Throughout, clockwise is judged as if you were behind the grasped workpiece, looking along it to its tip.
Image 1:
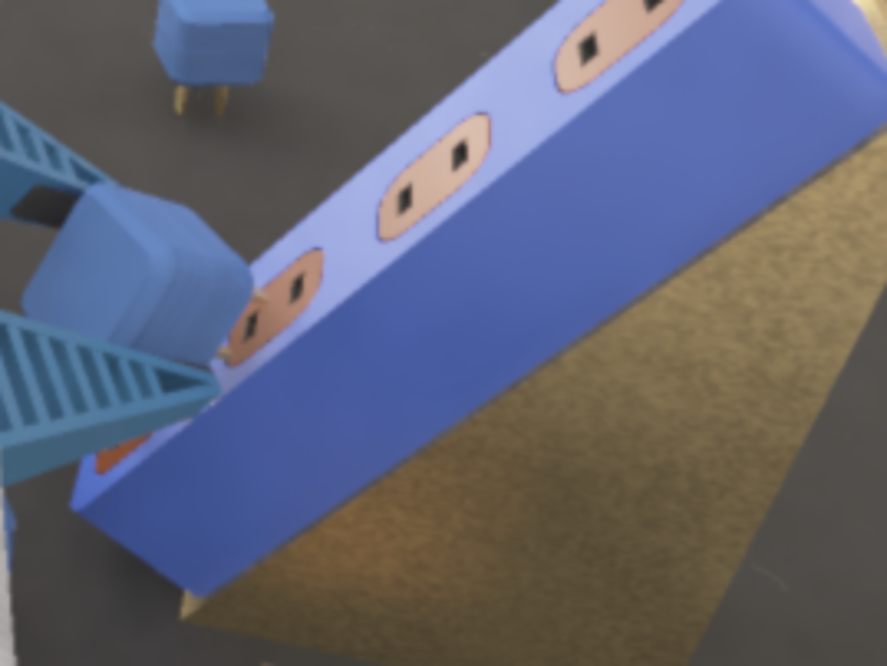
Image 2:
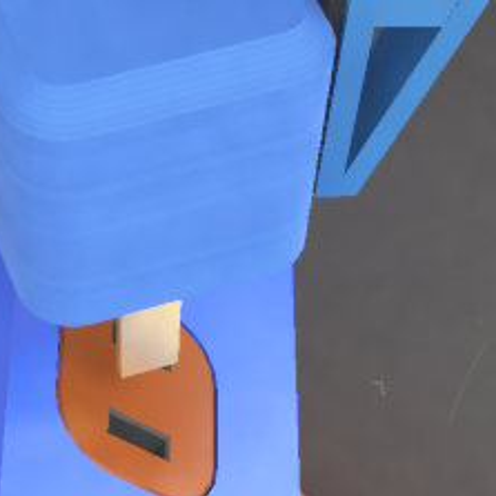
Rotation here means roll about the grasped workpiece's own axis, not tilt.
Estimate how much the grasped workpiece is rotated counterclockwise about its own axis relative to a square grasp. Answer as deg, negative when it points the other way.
+19
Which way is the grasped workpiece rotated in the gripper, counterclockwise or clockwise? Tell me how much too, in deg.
counterclockwise, 19°
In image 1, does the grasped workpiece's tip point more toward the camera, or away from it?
away
